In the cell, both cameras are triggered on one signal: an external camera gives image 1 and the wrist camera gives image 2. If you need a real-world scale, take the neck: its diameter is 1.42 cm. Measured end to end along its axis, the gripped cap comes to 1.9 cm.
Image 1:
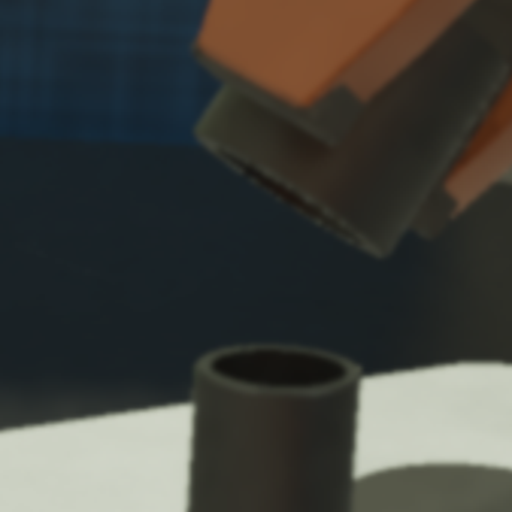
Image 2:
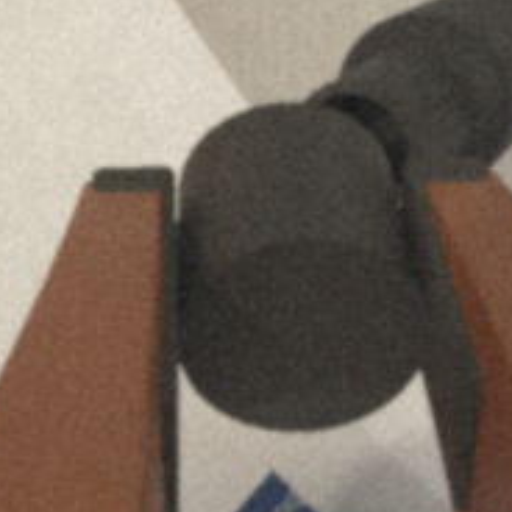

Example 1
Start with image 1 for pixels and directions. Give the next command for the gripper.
Swing the gripped cap's rear end 29° to the left and 17° toward the viewer, pivoting on its leading end. Move the gripped cap 1 mm away from the viewer. Then guide it straight on.
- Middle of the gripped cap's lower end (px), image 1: (289, 196)
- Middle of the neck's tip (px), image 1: (279, 367)
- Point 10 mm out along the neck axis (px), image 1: (287, 253)
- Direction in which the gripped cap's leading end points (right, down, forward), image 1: [-0.53, 0.83, -0.18]
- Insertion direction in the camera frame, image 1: [-0.09, 0.99, 0.15]
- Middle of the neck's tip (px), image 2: (352, 150)
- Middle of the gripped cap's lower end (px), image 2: (284, 190)
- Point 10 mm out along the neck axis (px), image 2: (315, 174)
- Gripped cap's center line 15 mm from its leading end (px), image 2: (299, 304)
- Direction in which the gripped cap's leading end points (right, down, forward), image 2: [-0.04, -0.46, 0.89]
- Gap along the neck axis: 15 mm
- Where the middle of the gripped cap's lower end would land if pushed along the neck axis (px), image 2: (343, 151)
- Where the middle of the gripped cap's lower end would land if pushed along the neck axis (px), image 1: (277, 371)
